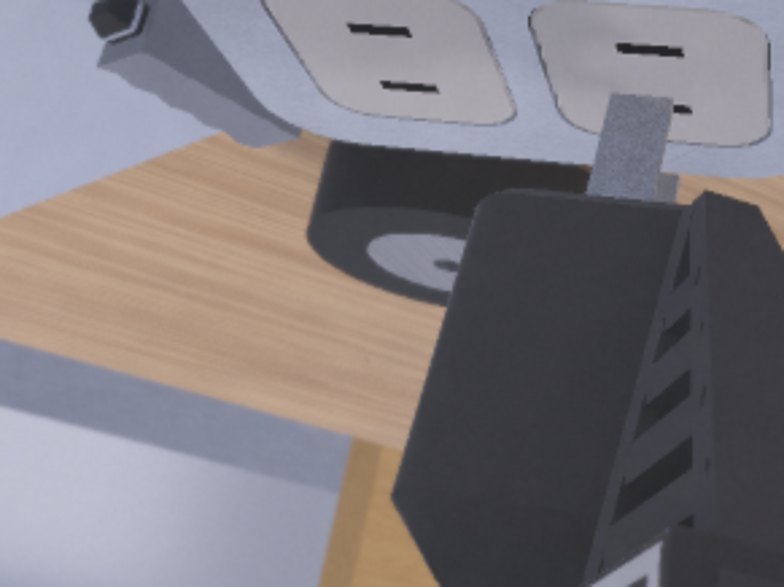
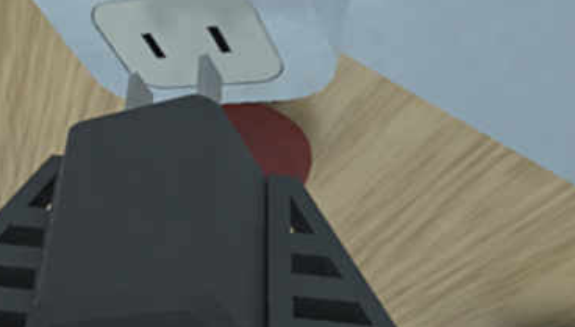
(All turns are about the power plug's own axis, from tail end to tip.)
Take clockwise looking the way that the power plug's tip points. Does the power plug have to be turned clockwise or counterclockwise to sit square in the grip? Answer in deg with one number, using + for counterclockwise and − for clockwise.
-28
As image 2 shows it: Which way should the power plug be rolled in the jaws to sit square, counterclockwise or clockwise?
Clockwise
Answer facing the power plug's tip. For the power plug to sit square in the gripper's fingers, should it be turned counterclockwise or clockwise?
Counterclockwise
